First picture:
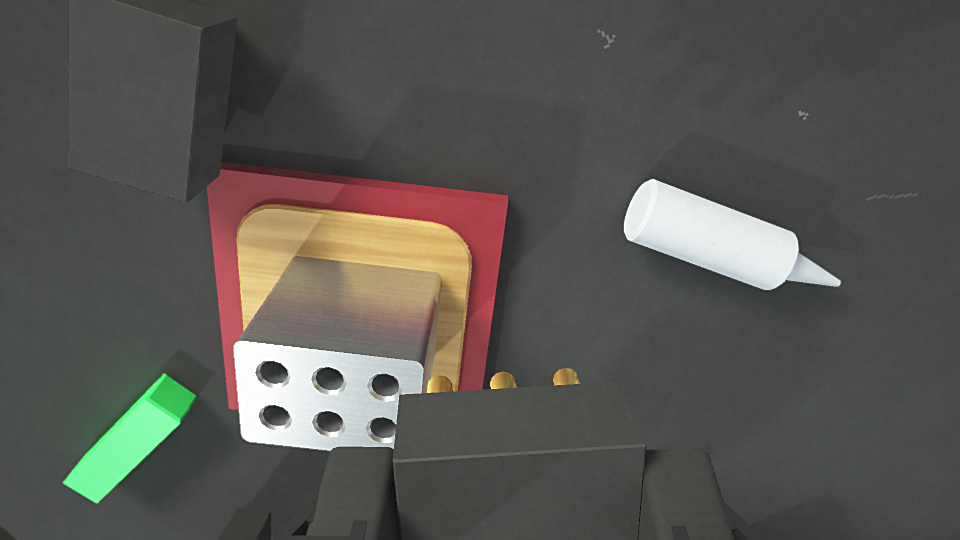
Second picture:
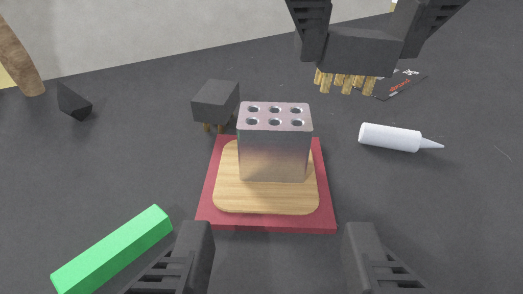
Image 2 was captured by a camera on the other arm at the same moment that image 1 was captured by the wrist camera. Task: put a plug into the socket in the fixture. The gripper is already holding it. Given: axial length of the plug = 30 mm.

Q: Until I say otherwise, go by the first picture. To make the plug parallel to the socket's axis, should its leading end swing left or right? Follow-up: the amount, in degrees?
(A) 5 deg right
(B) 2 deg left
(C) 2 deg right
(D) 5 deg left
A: A

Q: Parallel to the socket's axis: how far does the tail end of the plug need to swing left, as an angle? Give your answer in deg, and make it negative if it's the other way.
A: 5

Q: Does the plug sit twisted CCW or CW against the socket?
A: It sits twisted 8° CCW.

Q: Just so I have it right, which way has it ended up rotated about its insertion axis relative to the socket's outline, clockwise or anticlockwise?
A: Anticlockwise

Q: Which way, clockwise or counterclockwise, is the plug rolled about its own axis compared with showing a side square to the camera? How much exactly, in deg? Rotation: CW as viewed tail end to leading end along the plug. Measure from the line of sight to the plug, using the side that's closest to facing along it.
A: 7 deg clockwise

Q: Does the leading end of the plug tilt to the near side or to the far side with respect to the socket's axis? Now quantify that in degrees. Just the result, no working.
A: 7 deg to the far side

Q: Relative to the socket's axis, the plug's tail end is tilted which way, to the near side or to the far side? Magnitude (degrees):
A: 7 deg to the near side

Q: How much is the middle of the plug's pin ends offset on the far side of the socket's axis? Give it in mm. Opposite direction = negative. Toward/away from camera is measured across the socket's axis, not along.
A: -16.6

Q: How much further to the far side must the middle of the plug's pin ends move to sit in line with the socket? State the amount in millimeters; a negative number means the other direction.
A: 16.6
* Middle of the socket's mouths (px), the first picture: (329, 403)
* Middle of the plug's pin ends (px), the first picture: (503, 409)
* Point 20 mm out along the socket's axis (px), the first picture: (302, 471)
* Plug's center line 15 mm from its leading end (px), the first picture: (511, 458)
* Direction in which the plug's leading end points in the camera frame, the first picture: [-0.06, -0.37, 0.93]
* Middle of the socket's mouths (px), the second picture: (274, 115)
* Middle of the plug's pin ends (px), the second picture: (341, 88)
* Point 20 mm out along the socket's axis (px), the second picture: (276, 81)
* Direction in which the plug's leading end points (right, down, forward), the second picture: [-0.11, 0.83, 0.55]
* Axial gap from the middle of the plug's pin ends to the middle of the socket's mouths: 10.5 mm
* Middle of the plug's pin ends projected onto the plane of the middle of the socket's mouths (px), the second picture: (337, 104)
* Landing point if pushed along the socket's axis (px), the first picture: (504, 375)
